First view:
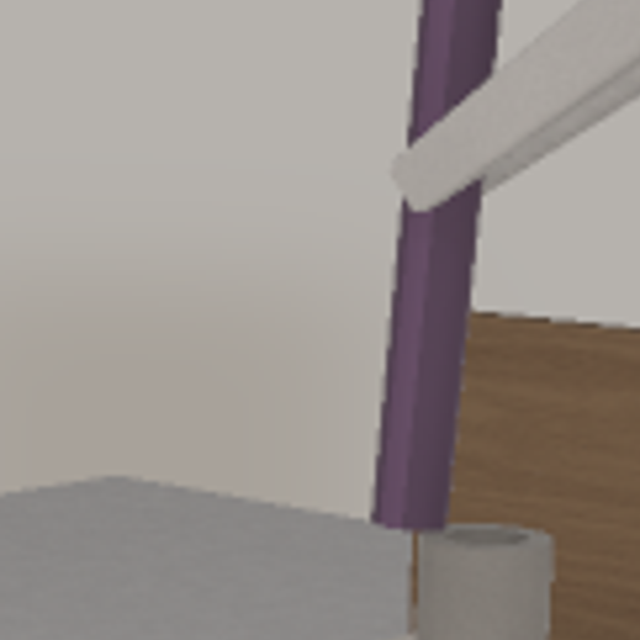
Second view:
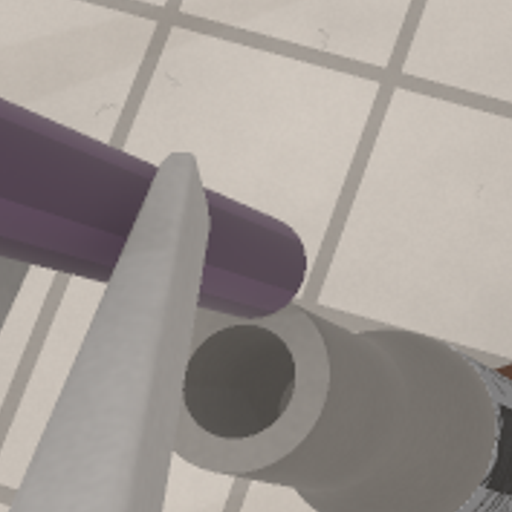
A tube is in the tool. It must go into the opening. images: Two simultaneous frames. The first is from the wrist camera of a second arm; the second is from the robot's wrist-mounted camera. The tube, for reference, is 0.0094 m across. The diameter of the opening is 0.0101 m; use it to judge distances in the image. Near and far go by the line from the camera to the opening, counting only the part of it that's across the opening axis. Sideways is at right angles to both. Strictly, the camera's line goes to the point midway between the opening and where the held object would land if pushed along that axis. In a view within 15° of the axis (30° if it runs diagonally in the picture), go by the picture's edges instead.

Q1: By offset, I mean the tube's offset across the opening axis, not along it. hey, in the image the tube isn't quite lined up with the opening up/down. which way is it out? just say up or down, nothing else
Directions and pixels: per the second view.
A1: up

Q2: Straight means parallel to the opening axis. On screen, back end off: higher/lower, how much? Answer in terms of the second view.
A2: Lower, 2°

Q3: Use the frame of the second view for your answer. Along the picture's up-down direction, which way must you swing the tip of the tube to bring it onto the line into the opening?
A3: Downward

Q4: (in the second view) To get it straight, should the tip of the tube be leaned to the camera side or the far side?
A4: Lean it 3° to the camera side.

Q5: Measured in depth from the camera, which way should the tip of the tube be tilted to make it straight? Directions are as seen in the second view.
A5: Toward the camera

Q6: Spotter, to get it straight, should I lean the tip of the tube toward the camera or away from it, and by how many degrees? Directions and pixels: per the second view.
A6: Toward the camera, 3°
